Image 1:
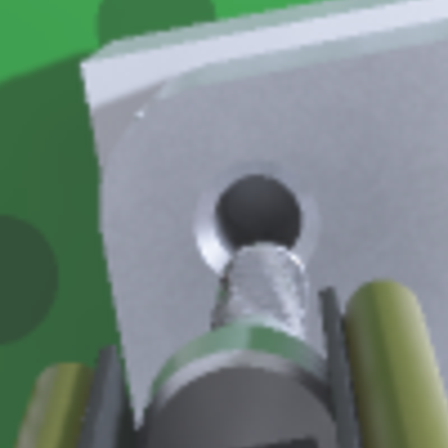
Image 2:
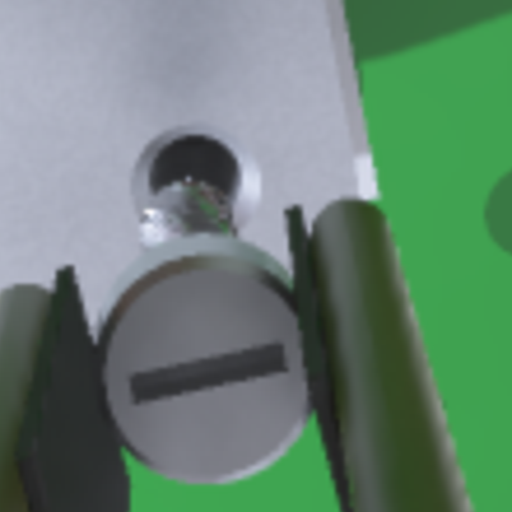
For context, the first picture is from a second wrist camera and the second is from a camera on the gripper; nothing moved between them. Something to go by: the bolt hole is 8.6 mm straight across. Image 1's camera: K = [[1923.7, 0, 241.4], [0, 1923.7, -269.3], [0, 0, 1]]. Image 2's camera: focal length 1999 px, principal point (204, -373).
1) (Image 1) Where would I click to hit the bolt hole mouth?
(257, 223)
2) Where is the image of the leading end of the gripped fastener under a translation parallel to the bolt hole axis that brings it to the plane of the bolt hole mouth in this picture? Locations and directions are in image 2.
(185, 156)
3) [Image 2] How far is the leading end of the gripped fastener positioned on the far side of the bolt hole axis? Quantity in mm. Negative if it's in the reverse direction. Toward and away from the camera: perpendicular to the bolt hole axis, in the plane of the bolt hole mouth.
-3
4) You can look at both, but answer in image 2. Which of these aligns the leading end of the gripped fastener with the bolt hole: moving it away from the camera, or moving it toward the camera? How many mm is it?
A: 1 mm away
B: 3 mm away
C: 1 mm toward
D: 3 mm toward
B
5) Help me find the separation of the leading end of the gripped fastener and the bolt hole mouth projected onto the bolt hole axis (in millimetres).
16
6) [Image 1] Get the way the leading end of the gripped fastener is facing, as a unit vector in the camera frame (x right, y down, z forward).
[0.05, -0.05, 1.00]
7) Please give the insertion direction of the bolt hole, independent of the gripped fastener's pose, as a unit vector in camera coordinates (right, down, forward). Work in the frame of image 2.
[-0.02, -0.11, 0.99]
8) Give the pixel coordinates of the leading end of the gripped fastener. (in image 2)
(188, 225)
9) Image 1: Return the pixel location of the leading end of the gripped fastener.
(264, 286)
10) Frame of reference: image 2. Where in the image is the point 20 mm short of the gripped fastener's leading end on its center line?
(198, 298)
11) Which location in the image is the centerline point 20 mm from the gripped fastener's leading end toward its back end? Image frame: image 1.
(254, 373)
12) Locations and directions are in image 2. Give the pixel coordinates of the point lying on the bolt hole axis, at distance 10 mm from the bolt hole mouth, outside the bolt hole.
(198, 231)
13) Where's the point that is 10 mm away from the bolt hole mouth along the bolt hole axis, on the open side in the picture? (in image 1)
(254, 241)
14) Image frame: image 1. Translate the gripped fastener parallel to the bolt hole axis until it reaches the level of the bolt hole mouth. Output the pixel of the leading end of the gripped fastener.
(267, 254)
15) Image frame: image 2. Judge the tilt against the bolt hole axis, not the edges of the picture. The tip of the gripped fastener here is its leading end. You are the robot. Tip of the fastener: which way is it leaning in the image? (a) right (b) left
b
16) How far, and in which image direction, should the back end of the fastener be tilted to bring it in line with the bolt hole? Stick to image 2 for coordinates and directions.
1.5° to the left
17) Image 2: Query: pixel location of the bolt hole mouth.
(195, 186)
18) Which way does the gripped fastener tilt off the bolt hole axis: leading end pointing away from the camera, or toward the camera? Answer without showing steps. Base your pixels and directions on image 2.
away
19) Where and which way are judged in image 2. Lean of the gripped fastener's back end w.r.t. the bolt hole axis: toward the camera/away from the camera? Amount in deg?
8.0 deg toward
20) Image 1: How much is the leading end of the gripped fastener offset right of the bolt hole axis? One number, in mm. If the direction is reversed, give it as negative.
1
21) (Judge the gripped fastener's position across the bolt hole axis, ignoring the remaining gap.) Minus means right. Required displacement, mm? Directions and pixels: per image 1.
1 mm
